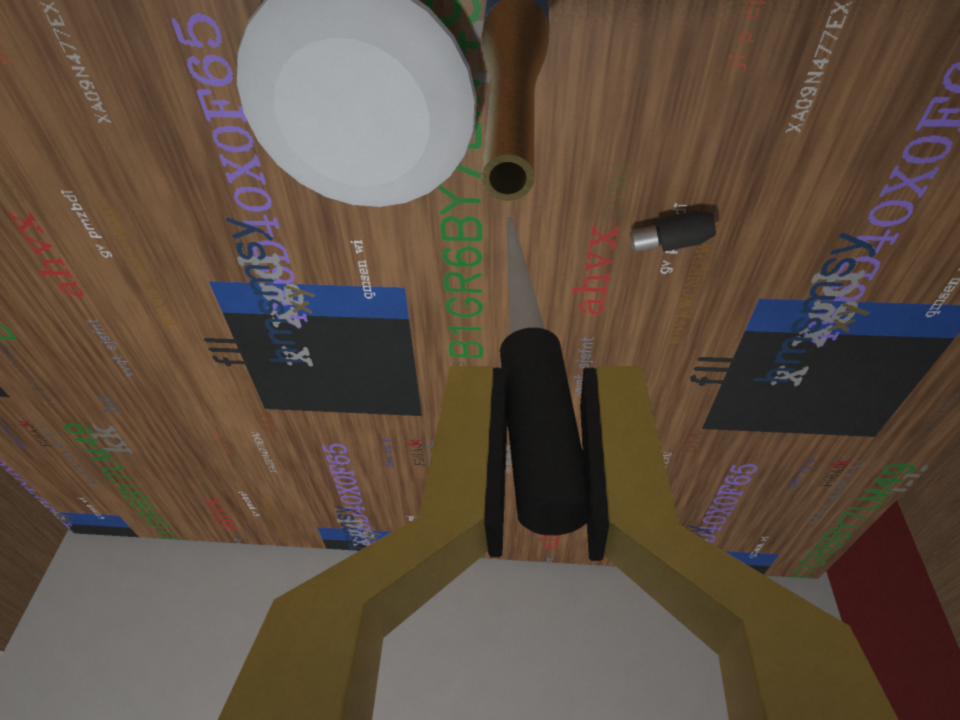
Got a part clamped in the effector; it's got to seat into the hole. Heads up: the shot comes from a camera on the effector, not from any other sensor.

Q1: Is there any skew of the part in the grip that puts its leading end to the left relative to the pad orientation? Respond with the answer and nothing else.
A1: yes
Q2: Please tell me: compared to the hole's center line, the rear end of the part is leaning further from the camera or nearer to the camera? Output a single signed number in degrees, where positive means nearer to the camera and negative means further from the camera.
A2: 3
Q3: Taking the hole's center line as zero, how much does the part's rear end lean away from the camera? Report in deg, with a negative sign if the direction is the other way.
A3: -3
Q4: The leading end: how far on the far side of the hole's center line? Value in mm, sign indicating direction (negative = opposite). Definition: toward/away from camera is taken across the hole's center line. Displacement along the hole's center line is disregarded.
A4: 8
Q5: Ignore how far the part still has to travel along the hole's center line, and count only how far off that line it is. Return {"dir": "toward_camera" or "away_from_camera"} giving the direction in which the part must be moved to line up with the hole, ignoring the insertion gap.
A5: {"dir": "toward_camera"}
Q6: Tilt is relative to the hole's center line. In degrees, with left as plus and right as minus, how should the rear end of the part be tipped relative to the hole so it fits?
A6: +7°
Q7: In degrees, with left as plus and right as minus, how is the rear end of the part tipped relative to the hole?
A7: -7°
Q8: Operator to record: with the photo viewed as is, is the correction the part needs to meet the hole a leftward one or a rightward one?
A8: Leftward
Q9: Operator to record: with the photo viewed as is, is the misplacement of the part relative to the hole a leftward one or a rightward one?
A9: Rightward
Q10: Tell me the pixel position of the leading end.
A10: (509, 219)
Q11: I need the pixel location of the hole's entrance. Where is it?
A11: (507, 178)
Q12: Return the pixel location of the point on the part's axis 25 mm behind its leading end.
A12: (519, 283)
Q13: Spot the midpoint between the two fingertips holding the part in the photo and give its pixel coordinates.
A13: (544, 386)
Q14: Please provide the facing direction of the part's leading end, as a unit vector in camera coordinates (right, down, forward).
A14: [-0.04, -0.71, 0.70]
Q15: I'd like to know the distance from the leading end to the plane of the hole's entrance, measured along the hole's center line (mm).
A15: 6
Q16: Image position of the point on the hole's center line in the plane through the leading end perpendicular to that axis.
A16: (506, 193)
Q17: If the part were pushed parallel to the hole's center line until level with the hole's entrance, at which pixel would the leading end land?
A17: (510, 204)
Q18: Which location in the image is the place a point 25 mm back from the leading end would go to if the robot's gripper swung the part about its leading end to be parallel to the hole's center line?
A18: (506, 287)
